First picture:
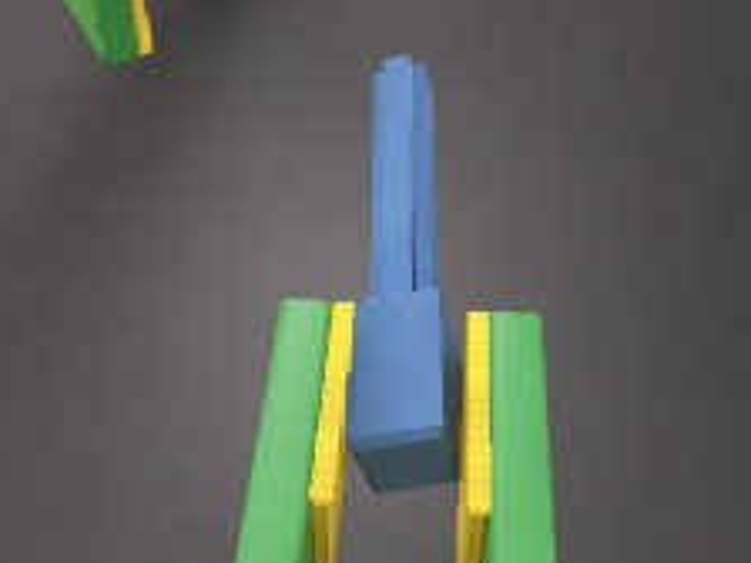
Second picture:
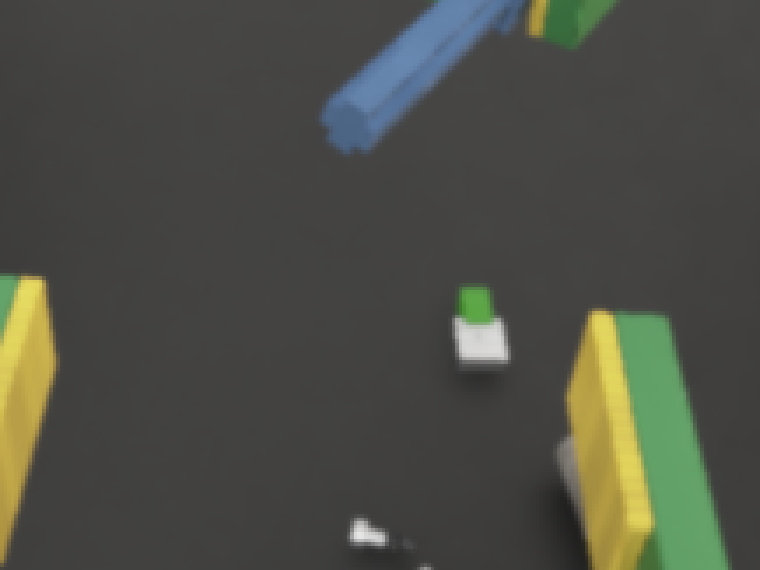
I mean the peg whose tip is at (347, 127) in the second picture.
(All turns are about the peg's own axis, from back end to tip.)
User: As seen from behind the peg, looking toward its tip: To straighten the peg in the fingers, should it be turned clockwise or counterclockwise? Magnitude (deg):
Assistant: clockwise, 17°
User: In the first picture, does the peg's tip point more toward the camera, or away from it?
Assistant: away
